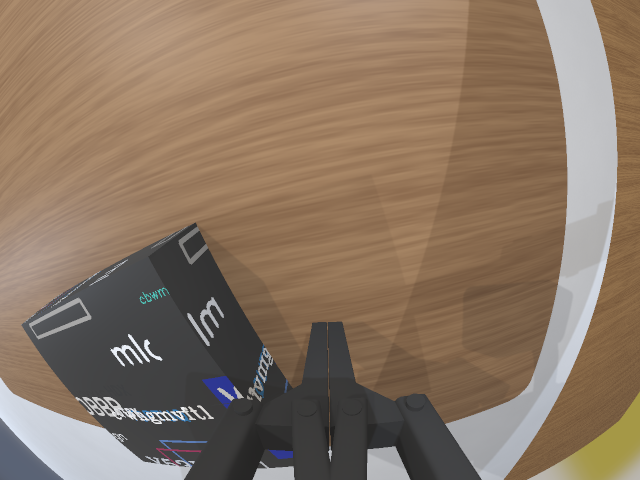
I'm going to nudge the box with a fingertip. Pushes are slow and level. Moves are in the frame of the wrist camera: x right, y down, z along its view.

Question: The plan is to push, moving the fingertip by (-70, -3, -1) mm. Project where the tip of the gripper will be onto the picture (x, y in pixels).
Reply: (150, 317)

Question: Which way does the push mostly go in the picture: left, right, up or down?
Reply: left

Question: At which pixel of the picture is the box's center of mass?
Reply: (153, 382)

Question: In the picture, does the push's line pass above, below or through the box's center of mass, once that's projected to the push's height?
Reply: Above it

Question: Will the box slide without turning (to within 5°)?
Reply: No.
